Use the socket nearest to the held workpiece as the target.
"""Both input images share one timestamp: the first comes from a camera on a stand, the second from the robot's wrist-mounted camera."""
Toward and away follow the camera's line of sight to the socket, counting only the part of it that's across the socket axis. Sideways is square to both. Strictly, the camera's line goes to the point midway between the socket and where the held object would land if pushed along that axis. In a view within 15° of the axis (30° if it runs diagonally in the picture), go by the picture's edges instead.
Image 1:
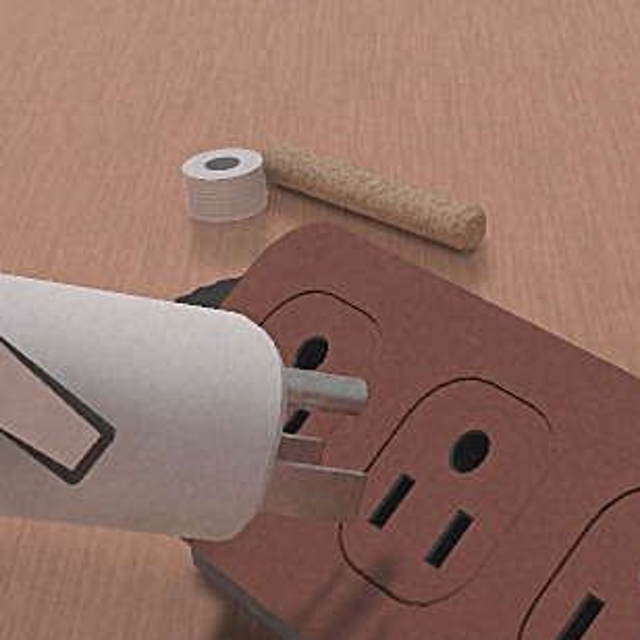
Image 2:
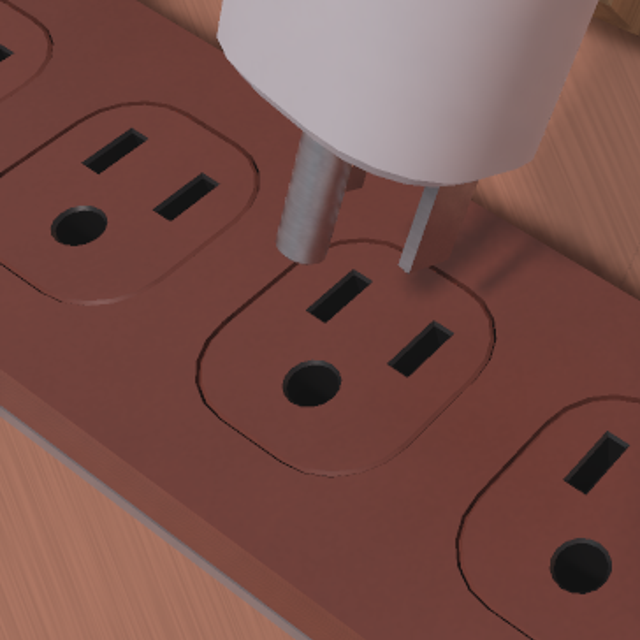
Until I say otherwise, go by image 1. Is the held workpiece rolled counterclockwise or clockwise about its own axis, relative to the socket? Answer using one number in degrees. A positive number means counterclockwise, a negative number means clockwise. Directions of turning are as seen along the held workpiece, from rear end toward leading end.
-1
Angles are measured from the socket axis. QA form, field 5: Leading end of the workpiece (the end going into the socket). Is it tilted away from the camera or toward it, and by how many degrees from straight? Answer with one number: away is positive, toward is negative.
-9°
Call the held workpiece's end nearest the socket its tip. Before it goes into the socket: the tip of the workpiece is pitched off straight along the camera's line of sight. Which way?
Toward the lens
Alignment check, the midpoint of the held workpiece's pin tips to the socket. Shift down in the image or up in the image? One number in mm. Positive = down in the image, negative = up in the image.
-3.3
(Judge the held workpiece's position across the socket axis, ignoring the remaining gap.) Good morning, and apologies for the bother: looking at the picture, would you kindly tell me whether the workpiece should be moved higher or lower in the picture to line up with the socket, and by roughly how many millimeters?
Higher, by 3.3 mm
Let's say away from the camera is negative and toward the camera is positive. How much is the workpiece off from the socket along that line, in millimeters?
-1.2 mm
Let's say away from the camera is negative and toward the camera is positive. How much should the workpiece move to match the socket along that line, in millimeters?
+1.2 mm
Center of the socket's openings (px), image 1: [442, 487]
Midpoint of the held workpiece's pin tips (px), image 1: [349, 442]
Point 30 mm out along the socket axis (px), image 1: [307, 372]
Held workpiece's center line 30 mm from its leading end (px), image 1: [132, 411]
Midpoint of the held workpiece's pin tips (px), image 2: [343, 239]
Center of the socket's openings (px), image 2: [348, 349]
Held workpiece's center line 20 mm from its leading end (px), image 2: [396, 60]
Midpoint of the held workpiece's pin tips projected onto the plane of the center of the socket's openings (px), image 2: [377, 338]
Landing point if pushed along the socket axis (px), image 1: [422, 502]
